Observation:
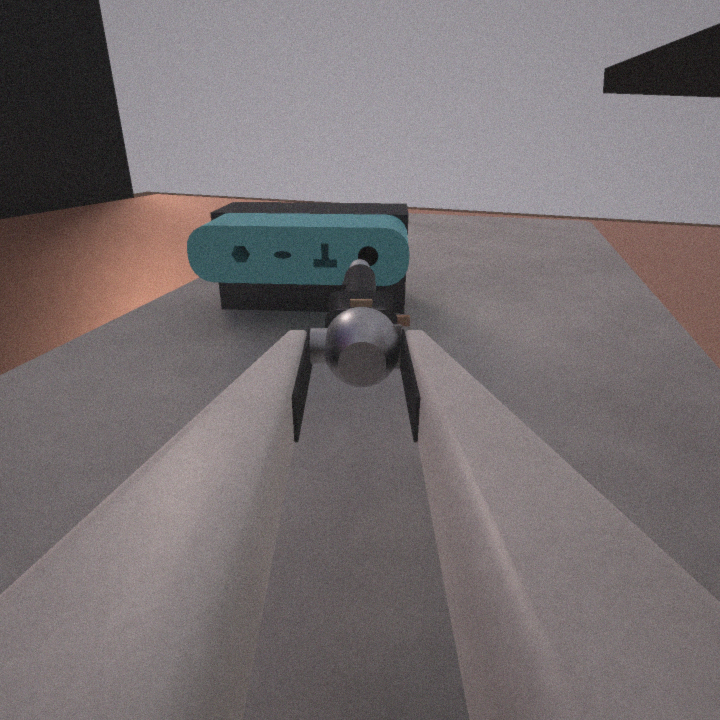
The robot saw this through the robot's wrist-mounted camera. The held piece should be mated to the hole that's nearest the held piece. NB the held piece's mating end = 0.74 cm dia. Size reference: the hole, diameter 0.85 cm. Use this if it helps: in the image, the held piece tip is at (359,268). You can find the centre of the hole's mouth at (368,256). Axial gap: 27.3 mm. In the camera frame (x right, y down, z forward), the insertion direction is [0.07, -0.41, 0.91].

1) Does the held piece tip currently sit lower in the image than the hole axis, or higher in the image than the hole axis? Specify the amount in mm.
higher, 2.1 mm

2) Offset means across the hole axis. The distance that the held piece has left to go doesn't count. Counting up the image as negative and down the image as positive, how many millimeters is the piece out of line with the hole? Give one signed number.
-2.1 mm

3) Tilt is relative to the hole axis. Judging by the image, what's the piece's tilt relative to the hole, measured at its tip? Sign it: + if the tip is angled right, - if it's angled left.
-4.1°

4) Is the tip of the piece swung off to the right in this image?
No.

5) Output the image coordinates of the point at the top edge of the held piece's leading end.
(359,260)

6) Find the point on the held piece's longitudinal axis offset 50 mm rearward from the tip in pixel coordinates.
(360,317)

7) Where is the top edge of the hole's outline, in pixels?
(368,246)

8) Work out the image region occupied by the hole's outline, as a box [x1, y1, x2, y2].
[357, 246, 378, 266]

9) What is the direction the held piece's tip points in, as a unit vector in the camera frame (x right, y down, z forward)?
[0.00, -0.41, 0.91]

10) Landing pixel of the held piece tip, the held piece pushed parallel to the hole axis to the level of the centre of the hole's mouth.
(363,251)
